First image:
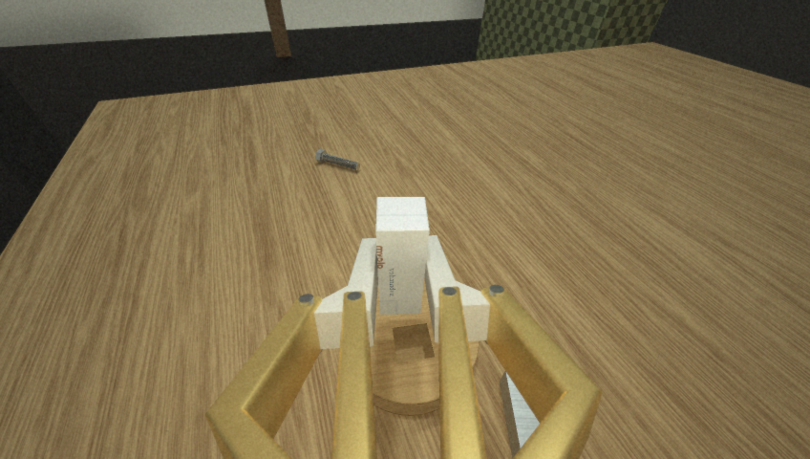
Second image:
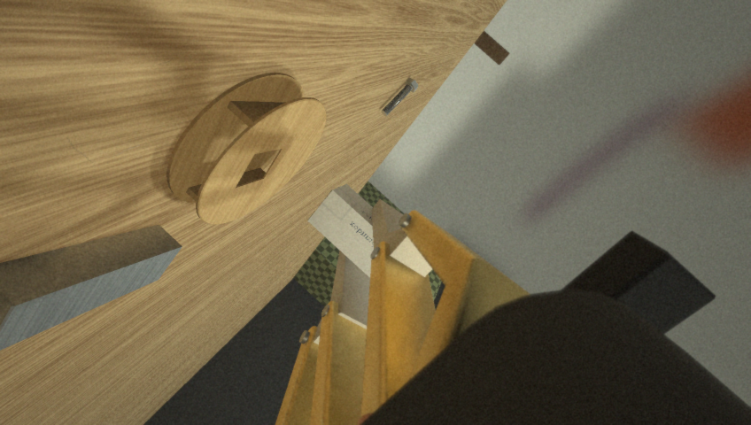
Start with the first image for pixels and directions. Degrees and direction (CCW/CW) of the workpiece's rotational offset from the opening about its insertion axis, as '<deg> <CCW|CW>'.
7.1 CW
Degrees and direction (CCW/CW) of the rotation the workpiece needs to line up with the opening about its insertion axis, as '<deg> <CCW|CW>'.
7.1 CCW
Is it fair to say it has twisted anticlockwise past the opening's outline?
No
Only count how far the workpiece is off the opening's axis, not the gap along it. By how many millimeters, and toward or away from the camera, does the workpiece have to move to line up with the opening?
6 mm toward the camera.
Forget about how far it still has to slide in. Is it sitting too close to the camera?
No
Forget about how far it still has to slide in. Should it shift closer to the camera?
Yes
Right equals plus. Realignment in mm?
8 mm
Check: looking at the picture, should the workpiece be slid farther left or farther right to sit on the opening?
Farther right
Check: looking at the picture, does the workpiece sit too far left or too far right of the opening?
Too far left
